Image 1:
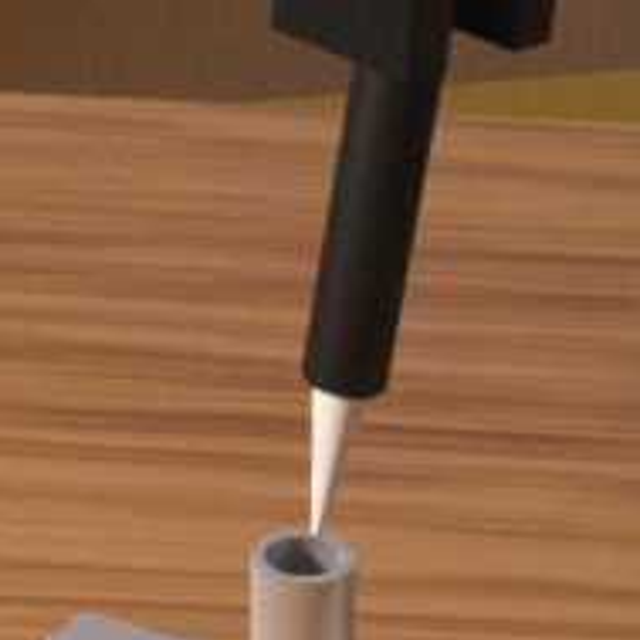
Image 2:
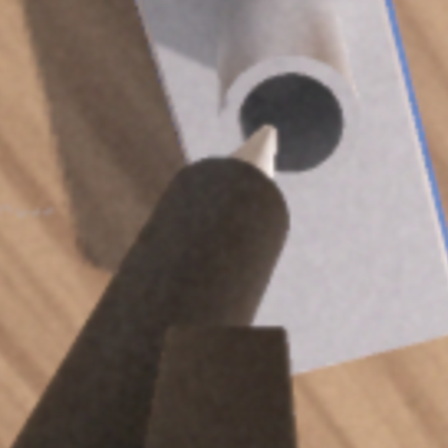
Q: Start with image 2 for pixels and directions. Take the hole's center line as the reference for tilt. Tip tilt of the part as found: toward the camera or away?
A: As found, the tip is tilted 1.6° away from the camera.
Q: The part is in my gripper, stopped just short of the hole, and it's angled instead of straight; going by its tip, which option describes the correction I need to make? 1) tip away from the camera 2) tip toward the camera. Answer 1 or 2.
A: 2
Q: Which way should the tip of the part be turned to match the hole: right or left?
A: Left
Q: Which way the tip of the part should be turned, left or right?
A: It should be turned to the left.
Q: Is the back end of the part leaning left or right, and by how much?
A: Left, 11.7°
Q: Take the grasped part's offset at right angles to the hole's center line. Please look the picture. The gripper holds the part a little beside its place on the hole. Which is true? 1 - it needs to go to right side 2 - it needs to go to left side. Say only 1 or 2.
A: 1
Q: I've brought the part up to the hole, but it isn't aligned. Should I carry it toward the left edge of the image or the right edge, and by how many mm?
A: The right edge, 2.3 mm
